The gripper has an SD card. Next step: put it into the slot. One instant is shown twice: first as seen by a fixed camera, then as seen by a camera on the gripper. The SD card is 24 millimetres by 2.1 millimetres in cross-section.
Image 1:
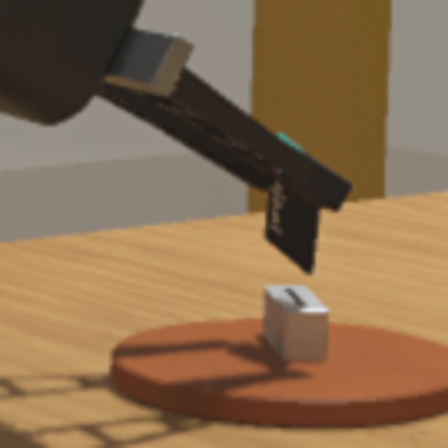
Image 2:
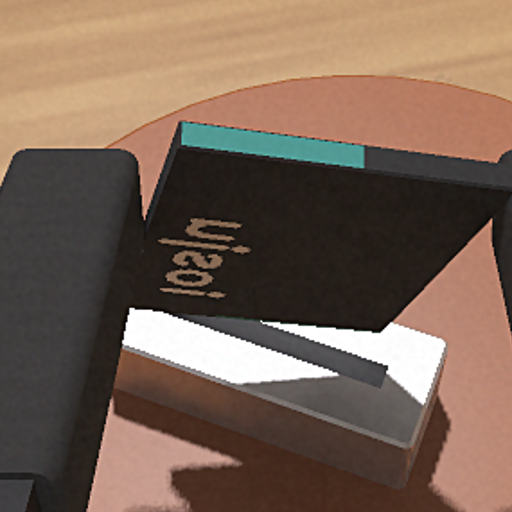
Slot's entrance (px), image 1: (295, 297)
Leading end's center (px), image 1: (288, 256)
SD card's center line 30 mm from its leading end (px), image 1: (299, 157)
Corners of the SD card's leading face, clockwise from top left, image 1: (263, 238), (269, 237), (313, 274), (306, 275)
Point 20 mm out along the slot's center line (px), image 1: (298, 226)
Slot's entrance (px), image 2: (268, 336)
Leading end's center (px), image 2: (253, 310)
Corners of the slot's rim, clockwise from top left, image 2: (160, 287), (389, 365), (380, 388), (150, 308)
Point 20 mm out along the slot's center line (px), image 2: (260, 244)
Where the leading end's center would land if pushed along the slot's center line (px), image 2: (258, 359)
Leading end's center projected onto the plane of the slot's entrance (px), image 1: (286, 297)

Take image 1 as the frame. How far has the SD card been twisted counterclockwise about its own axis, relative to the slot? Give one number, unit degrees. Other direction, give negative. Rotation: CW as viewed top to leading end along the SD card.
21

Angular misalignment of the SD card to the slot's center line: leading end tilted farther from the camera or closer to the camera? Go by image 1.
Farther

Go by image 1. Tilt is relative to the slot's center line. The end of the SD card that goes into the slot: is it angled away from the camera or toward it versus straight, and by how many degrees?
Away from the camera, 15°

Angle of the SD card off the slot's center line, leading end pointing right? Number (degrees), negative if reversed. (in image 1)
-4
